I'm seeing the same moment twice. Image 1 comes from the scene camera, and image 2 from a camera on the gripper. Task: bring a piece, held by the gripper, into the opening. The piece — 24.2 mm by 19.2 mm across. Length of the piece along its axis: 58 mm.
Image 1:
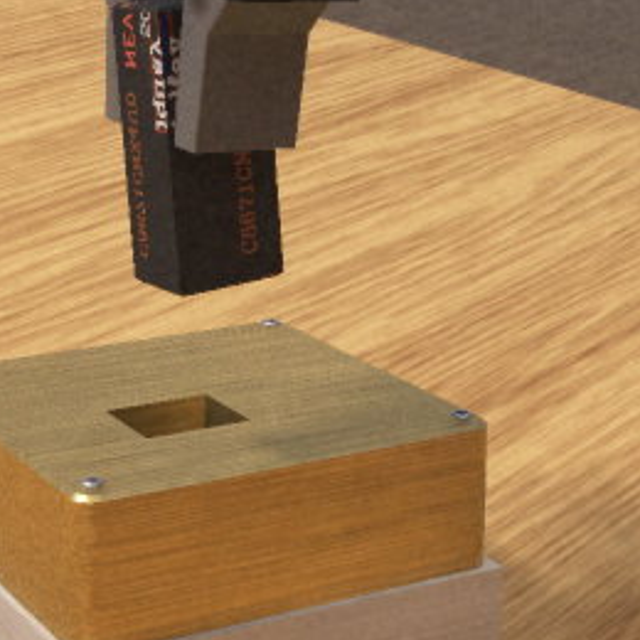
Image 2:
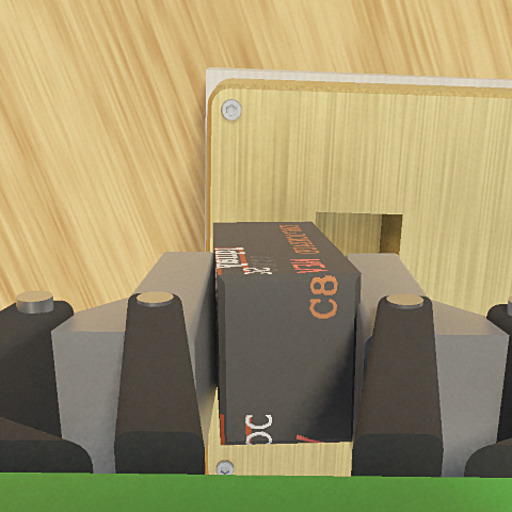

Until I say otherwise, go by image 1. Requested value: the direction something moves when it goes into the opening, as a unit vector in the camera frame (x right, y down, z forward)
[0.00, 0.98, 0.18]

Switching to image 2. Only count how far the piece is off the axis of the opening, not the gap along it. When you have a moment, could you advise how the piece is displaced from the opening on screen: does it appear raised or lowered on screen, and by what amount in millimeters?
Raised, 6 mm

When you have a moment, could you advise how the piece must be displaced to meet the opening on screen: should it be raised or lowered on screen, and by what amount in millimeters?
Lowered, 6 mm

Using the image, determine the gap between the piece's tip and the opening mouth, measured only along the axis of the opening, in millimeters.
37 mm

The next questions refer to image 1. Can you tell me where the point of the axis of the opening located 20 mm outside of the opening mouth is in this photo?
(177, 328)

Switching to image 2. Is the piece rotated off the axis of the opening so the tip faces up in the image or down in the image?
Down

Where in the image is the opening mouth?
(355, 266)

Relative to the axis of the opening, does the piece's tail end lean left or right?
Right

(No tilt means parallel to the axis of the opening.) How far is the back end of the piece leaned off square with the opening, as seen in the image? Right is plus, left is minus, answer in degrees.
3°

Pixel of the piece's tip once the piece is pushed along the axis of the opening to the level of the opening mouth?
(259, 243)

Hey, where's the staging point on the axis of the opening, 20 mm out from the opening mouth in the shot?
(365, 288)

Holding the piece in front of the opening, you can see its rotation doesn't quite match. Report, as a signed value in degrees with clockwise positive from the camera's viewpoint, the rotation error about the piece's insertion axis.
-2 degrees

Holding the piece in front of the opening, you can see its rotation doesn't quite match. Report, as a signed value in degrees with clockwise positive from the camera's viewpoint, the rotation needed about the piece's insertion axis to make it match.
+2 degrees

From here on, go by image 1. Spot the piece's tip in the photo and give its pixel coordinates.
(209, 279)

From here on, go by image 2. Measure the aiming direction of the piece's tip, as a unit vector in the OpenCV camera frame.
[-0.07, -0.30, 0.95]

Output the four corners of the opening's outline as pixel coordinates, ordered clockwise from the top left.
(315, 211), (402, 214), (393, 318), (310, 316)

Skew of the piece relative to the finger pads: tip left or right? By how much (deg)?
Left, 5°

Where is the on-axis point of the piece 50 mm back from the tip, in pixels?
(284, 348)

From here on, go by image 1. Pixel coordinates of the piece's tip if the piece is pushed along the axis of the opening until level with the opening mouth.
(208, 451)

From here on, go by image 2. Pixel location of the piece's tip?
(262, 282)

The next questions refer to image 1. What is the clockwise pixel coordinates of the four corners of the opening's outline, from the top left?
(104, 410), (205, 394), (250, 420), (146, 438)

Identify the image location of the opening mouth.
(177, 415)

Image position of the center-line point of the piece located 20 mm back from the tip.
(201, 183)
